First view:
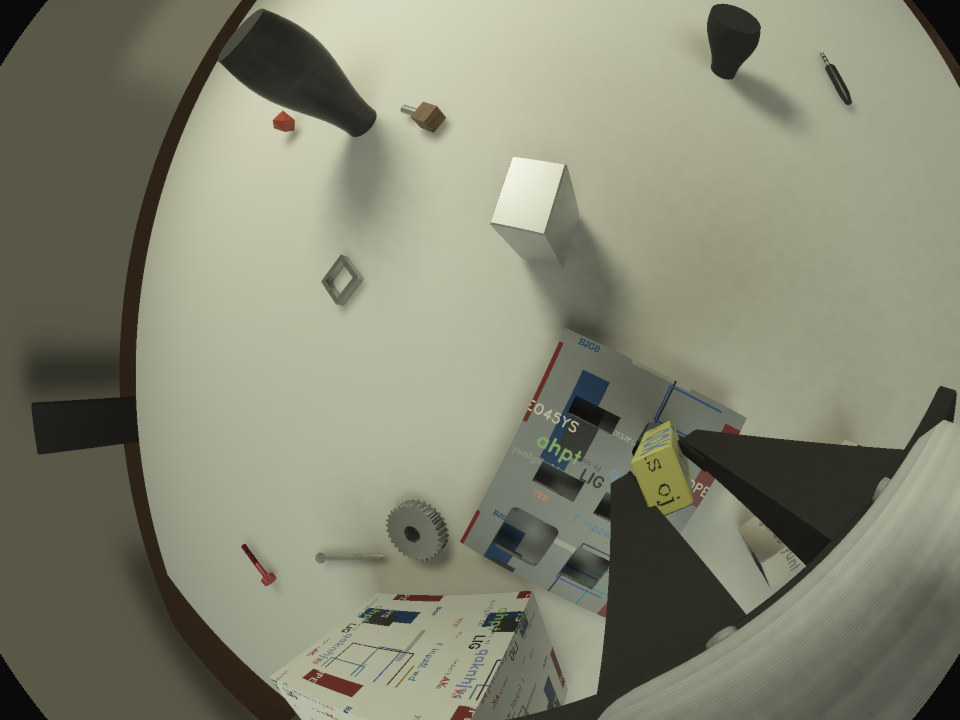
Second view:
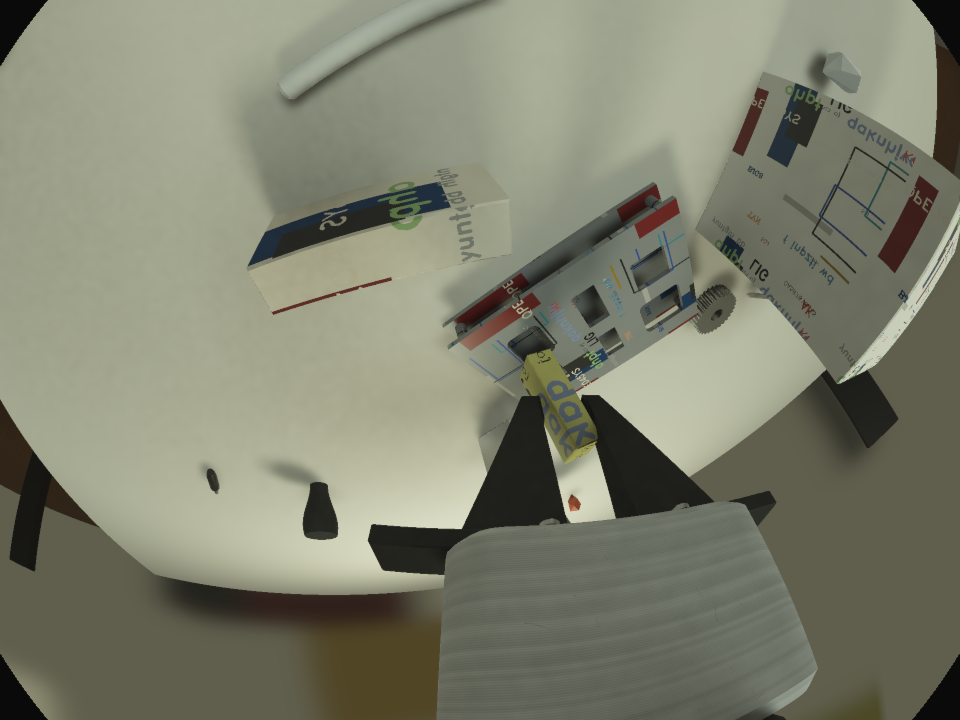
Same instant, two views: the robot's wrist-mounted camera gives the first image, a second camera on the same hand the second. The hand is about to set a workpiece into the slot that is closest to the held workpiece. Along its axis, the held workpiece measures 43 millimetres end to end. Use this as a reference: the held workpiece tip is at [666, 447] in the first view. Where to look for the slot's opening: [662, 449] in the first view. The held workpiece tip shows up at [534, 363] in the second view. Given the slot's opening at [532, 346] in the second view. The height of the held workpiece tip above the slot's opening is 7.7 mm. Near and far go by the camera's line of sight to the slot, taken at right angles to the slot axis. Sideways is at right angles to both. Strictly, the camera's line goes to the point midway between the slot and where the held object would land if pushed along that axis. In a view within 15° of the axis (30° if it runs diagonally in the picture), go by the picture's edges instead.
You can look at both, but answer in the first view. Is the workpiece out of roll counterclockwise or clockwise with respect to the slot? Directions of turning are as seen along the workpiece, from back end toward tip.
clockwise
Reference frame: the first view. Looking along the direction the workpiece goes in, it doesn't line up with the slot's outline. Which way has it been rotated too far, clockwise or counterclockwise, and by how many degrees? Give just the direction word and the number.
clockwise 37.4
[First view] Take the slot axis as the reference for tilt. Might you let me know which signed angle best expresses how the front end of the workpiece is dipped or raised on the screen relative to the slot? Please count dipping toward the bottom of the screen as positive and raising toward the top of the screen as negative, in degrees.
+1.7°
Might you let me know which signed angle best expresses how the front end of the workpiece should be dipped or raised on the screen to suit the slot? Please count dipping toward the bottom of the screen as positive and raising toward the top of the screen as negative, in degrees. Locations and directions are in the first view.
-1.7°
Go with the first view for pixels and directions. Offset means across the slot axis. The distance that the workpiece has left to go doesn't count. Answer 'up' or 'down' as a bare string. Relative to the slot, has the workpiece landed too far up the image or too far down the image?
up
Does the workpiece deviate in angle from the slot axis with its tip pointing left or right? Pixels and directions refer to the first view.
right
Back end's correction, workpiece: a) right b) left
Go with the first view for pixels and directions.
a
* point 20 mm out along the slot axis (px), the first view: [671, 464]
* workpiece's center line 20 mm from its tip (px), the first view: [665, 461]
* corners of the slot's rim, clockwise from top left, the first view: [648, 419], [695, 442], [675, 478], [629, 455]
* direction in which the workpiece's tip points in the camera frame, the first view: [0.52, 0.03, 0.86]
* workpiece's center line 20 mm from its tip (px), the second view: [556, 402]
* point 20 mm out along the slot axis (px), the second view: [548, 381]
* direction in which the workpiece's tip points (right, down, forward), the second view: [-0.37, -0.78, 0.51]
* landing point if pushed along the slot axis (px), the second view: [528, 350]
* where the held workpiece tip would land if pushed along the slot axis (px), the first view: [663, 442]
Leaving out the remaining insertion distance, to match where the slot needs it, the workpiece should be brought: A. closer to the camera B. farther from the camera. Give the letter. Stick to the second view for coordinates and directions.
A
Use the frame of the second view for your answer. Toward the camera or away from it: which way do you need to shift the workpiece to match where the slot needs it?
Toward
